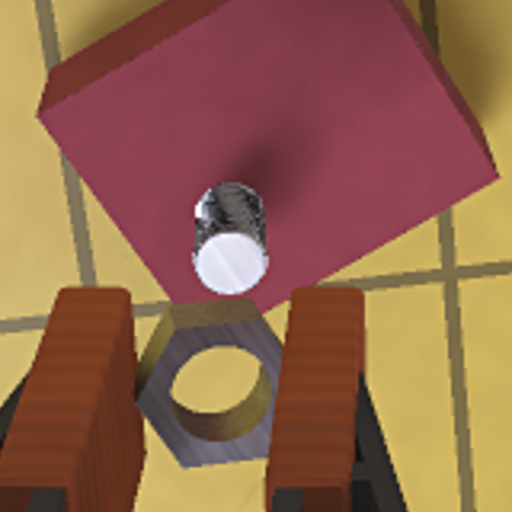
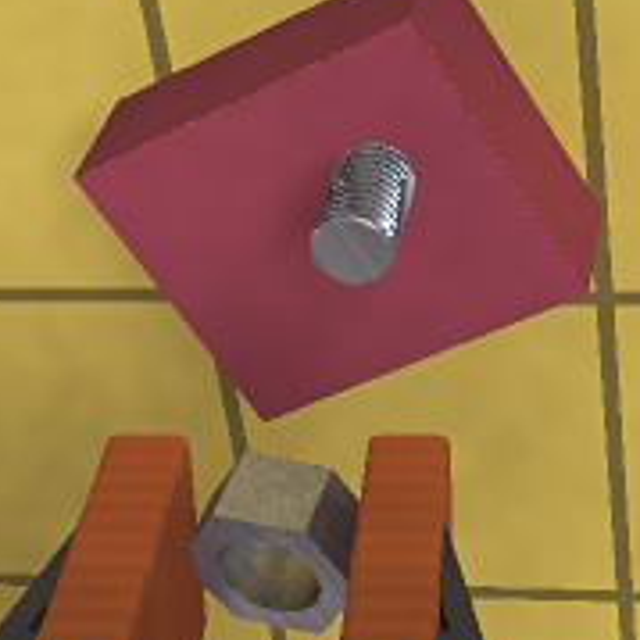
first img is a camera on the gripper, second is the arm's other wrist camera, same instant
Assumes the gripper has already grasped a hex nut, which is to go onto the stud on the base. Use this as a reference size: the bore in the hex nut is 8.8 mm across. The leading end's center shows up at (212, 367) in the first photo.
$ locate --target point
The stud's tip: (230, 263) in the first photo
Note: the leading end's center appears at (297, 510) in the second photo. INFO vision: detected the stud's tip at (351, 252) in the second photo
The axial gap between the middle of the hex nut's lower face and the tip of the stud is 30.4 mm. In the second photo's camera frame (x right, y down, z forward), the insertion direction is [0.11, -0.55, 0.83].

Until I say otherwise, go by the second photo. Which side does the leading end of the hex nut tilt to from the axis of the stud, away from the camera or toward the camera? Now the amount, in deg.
Toward, 10°
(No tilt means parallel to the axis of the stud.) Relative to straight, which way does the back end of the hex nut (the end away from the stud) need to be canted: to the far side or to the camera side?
Camera side
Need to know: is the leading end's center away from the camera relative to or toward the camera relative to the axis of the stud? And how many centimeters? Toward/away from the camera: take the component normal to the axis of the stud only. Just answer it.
Away, 0.38 cm
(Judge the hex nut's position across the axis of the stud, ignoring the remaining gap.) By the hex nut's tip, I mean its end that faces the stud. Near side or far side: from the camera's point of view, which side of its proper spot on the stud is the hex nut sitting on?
Far side
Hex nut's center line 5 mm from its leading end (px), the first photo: (219, 387)
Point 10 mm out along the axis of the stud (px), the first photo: (230, 306)
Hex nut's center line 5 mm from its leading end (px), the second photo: (276, 558)
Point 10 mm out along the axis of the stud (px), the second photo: (329, 315)
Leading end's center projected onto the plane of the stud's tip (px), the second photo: (368, 291)
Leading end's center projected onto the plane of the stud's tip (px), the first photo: (215, 227)
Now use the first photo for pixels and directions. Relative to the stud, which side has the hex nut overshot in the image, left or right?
Left
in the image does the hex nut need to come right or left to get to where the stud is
right
